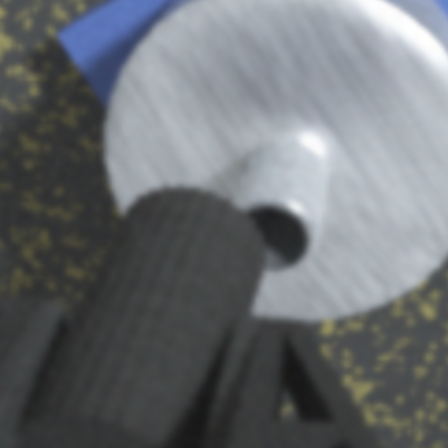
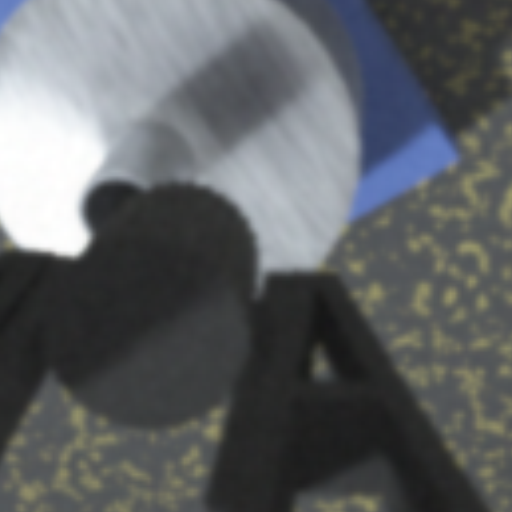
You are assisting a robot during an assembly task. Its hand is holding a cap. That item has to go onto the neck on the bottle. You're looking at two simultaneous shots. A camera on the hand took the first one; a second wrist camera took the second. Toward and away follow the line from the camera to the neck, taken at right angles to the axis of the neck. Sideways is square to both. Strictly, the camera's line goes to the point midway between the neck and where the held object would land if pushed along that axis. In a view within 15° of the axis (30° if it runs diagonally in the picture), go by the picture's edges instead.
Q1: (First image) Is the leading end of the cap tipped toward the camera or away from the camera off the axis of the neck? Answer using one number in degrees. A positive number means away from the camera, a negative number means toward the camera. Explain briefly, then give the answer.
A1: Leading end at (193, 244)
20 mm back along its center line: (140, 378)
If it were straight, that would be at (153, 343)
The difference has a component of 40.7 px away from the camera
At about 8.78 px/mm, that's 40.7 / 8.78 = 4.6 mm
Its back end leans asin(4.6 / 20) = 13° that way, so its leading end points toward the camera
So: -13
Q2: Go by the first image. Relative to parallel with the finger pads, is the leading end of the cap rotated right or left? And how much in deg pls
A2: Right, 6°
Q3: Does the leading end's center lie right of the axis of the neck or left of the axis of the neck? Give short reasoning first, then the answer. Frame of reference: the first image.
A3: Leading end at (193, 244), neck at (270, 239)
Gap along the axis ≈ 5.6 mm
Pushed straight on, it lands at (202, 221)
Its miss has a component of 70.4 px left
Scale that way ≈ 9.38 px/mm
Offset = 70.4 / 9.38 = 7.5 mm
So: Left
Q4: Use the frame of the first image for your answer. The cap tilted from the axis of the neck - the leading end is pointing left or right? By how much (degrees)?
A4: Right, 1°
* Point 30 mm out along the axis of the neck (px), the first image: (230, 394)
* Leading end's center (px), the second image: (181, 255)
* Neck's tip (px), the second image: (120, 214)
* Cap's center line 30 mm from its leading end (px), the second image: (146, 329)
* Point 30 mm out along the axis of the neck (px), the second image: (41, 343)
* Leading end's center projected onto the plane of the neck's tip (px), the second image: (190, 234)
